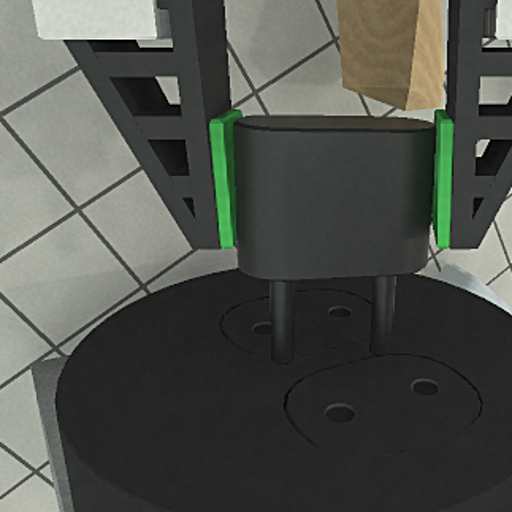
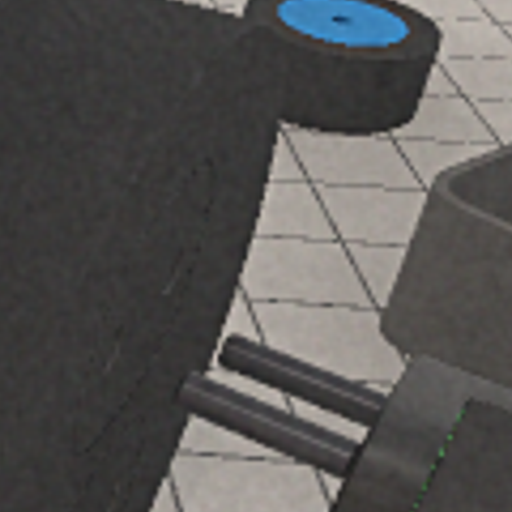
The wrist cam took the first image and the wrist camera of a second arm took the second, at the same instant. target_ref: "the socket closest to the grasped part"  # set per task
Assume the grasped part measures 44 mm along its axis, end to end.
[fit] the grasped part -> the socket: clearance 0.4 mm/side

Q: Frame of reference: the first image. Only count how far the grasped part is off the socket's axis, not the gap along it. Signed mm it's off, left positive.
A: 10.2 mm
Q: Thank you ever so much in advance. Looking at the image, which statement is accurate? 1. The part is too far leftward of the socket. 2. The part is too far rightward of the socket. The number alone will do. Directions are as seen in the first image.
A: 1
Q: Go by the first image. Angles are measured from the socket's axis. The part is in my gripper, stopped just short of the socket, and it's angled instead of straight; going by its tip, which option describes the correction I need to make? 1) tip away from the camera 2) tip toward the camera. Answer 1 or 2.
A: 1
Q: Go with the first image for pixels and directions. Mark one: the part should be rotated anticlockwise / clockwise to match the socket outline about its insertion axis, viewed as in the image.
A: anticlockwise
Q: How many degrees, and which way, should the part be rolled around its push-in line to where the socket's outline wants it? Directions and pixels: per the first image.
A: 16° counterclockwise.
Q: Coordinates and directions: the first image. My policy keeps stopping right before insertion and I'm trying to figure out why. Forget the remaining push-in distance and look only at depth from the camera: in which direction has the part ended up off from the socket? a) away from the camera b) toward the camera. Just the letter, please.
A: a
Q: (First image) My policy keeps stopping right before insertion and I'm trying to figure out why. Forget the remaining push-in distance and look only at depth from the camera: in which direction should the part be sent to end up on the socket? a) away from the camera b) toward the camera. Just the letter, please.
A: b
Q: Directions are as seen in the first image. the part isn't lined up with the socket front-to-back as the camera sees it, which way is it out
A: back, away from the camera
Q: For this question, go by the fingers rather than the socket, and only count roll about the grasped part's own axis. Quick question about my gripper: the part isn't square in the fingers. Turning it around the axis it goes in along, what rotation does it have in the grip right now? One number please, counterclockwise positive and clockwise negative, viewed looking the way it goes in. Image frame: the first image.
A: 16°
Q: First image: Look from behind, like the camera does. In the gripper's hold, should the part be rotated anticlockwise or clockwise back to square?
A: It should be rotated clockwise by 16 degrees.
